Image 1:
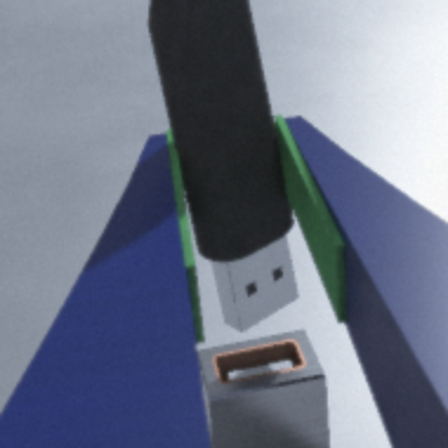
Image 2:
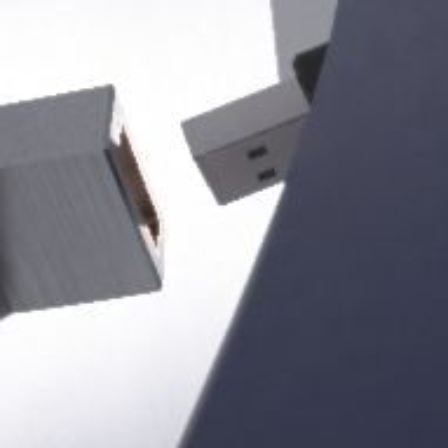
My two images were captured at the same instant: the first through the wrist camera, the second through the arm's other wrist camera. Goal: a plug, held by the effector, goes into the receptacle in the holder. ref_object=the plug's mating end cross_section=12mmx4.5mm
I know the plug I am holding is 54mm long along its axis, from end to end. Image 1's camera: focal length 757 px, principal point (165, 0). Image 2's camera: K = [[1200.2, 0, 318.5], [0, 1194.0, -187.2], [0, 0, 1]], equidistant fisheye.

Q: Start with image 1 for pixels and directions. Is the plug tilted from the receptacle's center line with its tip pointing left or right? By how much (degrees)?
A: right, 7°
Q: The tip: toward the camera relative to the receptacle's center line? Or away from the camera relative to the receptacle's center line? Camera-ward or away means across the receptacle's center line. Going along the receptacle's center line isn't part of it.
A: away
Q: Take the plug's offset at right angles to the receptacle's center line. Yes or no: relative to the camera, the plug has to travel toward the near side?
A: Yes
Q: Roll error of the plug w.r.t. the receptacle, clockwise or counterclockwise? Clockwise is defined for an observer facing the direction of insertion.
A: counterclockwise
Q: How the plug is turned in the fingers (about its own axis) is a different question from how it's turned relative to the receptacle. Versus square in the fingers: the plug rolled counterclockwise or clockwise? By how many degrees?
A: counterclockwise, 30°
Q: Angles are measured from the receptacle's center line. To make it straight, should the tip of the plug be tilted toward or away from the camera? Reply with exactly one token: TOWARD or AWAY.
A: AWAY
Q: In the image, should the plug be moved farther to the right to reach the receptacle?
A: No
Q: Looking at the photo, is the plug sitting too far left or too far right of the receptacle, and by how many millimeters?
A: Too far right, 1.3 mm
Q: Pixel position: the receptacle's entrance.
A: (258, 361)
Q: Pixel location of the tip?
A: (262, 311)
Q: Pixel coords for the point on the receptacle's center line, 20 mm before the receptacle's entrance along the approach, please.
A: (248, 249)
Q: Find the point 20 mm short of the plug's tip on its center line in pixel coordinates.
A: (236, 189)
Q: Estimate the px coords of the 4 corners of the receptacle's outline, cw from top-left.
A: (214, 357), (293, 341), (304, 365), (221, 382)
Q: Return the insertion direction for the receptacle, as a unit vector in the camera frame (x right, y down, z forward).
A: [0.11, 0.95, 0.30]
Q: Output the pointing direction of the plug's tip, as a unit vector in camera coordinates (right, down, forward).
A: [0.21, 0.97, 0.12]
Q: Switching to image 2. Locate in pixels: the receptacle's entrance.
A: (139, 188)
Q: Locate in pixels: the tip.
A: (199, 166)
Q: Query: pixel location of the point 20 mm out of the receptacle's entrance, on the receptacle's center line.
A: (351, 145)
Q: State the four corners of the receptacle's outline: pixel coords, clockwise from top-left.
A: (121, 119), (159, 219), (157, 254), (117, 153)
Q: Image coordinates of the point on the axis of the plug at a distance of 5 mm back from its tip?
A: (247, 147)
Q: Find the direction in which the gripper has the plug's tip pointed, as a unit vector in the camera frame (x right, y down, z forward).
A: [-0.92, 0.36, -0.15]
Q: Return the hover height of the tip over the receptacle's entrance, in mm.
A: 5.1 mm
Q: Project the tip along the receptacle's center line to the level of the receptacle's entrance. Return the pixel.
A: (147, 176)
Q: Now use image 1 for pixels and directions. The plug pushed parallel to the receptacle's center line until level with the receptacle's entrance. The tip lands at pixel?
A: (264, 337)
